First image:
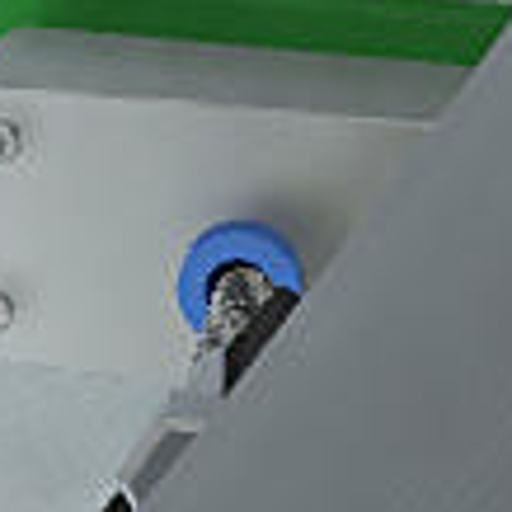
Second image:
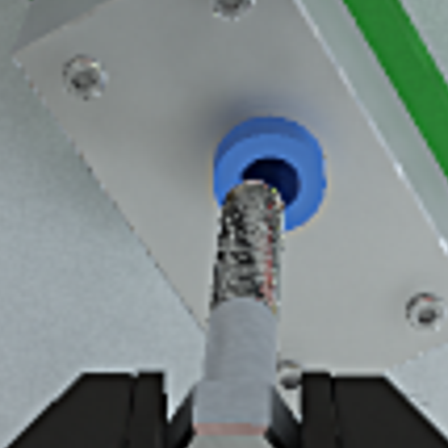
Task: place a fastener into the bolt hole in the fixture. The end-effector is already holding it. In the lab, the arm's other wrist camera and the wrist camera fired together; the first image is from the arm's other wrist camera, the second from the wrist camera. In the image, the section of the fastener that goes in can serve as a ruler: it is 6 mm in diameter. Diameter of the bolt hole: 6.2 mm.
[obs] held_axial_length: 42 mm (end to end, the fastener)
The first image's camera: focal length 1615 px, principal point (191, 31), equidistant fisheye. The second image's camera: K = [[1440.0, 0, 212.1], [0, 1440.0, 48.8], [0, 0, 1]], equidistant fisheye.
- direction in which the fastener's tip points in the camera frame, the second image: [0.06, -0.37, 0.93]
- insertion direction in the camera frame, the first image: [0.13, -0.17, 0.98]
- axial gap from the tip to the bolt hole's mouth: 5.5 mm
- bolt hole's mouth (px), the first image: (237, 291)
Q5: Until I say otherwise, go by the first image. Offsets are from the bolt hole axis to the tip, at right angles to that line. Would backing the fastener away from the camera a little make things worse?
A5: No
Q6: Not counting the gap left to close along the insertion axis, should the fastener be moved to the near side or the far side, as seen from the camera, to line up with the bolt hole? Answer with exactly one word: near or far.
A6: far
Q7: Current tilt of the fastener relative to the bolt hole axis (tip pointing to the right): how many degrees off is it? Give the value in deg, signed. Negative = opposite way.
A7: -1.0
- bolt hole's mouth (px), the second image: (269, 184)
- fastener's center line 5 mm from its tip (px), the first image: (243, 317)
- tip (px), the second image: (252, 206)
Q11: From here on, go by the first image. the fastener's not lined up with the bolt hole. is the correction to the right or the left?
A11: to the left
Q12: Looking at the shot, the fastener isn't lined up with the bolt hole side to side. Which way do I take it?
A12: Left
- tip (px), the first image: (247, 299)
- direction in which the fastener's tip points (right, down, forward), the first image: [0.10, -0.13, 0.99]
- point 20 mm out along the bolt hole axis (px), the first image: (212, 372)
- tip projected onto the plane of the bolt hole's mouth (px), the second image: (252, 180)
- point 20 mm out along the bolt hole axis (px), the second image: (273, 290)
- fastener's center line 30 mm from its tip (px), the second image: (238, 386)
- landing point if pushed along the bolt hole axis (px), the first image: (252, 280)
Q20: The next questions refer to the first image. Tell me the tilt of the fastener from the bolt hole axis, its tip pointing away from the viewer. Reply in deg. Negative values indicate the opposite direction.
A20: 2.3
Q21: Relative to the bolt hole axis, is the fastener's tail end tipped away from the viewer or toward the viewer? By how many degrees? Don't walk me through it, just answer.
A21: toward, 2.3 degrees
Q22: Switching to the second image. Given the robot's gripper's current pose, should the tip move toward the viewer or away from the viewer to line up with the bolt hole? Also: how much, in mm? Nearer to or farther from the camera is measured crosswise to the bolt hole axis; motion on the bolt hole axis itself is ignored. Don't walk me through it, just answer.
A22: away, 0.5 mm
